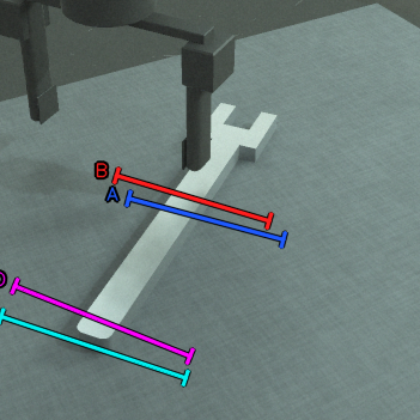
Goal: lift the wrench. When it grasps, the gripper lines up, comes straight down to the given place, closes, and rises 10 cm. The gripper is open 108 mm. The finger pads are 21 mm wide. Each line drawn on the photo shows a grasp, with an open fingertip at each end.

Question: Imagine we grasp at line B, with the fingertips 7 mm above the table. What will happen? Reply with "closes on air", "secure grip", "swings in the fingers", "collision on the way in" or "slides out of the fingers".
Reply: secure grip
